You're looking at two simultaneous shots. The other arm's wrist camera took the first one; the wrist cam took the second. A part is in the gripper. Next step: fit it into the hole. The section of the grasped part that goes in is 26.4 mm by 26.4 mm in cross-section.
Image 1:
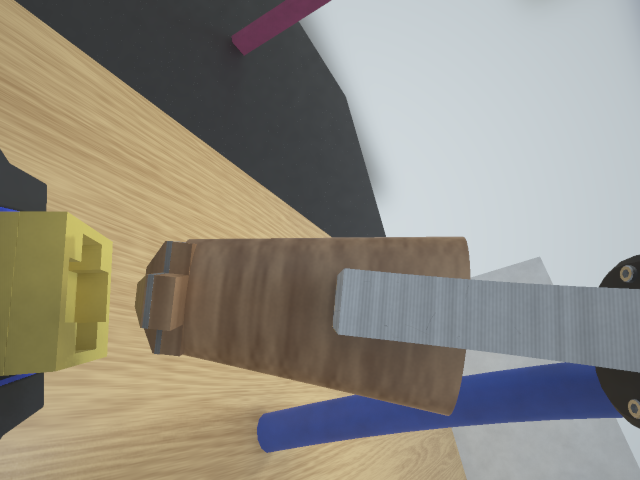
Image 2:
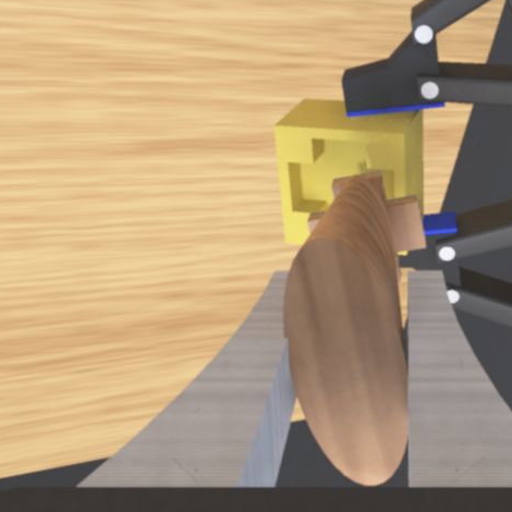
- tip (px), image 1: [148, 292]
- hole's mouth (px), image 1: [89, 293]
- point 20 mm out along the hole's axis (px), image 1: [168, 290]
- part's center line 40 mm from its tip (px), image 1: [308, 309]
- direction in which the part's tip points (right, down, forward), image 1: [-0.99, -0.10, 0.03]
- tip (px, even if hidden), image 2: [368, 219]
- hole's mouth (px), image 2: [341, 191]
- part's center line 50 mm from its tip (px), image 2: [357, 300]
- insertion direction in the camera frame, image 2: [0.23, -0.43, 0.87]
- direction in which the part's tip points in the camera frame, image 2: [0.00, -0.29, 0.96]
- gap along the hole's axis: 17 mm
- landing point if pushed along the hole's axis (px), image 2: [386, 191]
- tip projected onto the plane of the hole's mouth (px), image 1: [70, 295]
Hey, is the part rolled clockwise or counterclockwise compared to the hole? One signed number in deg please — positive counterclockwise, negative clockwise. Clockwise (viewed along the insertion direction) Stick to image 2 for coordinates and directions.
10
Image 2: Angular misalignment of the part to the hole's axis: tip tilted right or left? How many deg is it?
left, 13 degrees
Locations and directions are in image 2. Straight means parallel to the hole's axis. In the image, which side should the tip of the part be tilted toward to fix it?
Right
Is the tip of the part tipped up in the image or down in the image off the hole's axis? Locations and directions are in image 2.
down
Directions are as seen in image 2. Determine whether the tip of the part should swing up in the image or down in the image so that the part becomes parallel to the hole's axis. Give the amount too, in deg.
up, 10 degrees
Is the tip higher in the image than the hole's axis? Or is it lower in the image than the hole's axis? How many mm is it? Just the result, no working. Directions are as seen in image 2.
higher, 1 mm
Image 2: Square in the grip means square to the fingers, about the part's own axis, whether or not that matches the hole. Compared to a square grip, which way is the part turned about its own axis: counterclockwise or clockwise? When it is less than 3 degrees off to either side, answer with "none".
counterclockwise
